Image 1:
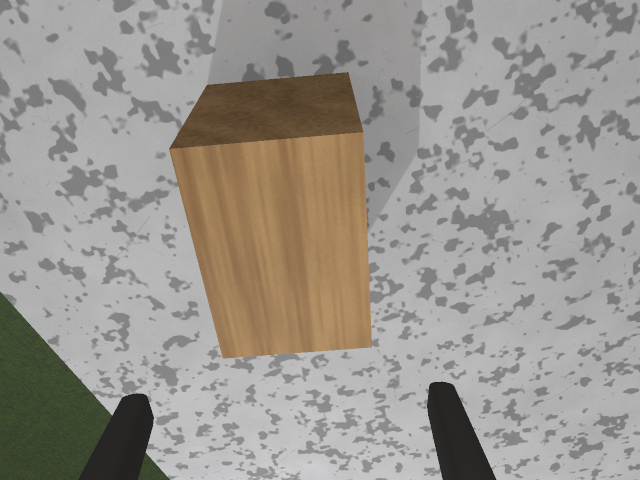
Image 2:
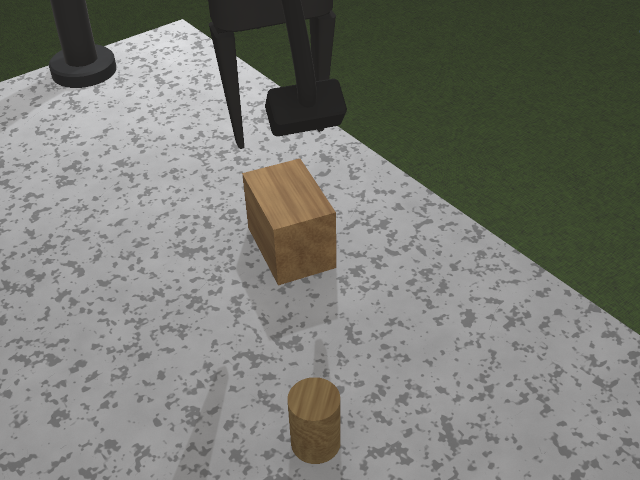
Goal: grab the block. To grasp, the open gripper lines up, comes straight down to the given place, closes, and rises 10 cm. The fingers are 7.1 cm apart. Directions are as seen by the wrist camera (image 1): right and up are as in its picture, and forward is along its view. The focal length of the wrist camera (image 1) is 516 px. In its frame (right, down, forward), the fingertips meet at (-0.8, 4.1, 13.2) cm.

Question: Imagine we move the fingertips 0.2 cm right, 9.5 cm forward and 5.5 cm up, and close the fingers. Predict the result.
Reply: A finger hits the block on the way in.

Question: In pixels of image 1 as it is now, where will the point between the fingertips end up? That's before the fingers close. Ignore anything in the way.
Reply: (305, 209)

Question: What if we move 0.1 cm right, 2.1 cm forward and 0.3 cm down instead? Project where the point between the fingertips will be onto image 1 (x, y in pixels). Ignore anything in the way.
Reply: (298, 389)

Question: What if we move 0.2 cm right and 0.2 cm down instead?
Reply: (298, 408)

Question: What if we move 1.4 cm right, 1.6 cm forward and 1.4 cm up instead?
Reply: (340, 336)

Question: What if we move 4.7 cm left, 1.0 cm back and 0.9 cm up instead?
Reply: (85, 376)

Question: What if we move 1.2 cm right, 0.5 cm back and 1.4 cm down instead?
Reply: (335, 463)

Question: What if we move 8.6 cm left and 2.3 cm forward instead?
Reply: (8, 377)
